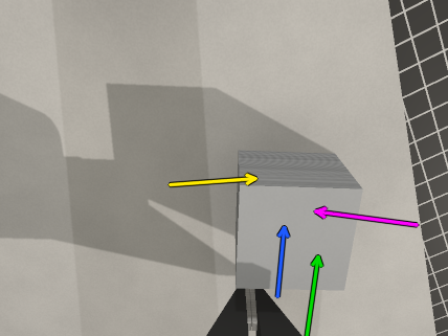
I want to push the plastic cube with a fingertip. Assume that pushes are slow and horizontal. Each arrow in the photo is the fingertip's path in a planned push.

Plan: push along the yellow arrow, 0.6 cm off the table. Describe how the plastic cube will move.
It slides, and turns clockwise by about 5° (seen from above).
